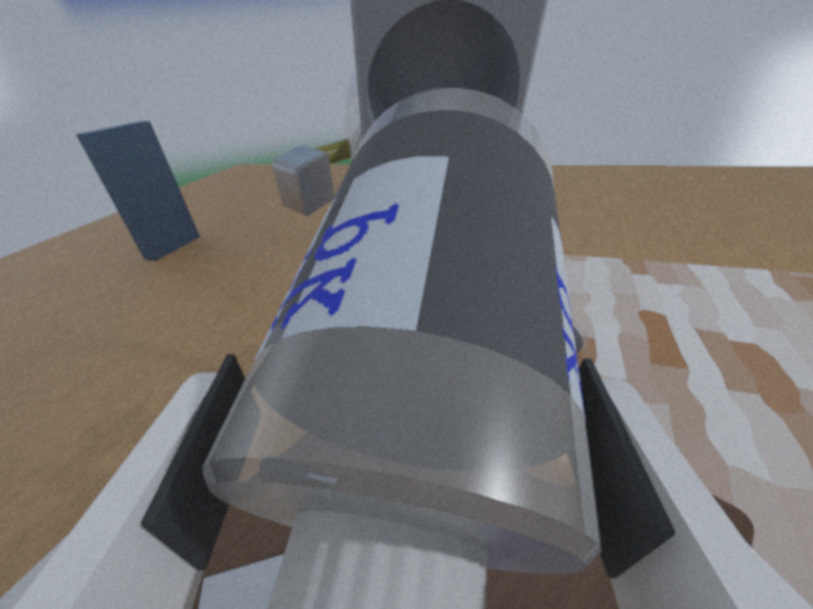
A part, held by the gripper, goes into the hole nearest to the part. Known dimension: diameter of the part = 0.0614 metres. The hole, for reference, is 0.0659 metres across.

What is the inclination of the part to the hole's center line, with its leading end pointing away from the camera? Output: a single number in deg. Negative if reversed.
-1
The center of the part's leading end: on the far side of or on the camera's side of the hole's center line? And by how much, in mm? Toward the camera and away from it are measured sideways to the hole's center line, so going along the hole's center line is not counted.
4.4 mm to the far side
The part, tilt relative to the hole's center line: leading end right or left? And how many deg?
12 degrees right
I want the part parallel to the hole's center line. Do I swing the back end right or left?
right
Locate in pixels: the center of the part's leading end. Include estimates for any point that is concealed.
(449, 189)
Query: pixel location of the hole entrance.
(442, 97)
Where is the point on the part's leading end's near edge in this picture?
(424, 97)
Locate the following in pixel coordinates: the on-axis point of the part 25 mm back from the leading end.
(440, 240)
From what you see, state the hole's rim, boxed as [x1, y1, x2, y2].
[366, 0, 519, 169]
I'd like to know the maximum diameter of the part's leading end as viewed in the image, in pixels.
181
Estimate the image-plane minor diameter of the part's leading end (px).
160
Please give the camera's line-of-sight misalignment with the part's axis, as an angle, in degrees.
34
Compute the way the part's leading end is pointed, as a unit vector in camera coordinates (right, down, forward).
[0.17, -0.77, 0.61]
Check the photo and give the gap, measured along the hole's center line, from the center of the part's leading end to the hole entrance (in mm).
67.1
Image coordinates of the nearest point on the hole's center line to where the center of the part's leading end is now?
(463, 171)
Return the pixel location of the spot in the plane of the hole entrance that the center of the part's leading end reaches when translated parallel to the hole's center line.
(433, 112)
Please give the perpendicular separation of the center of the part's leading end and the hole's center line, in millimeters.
7.0
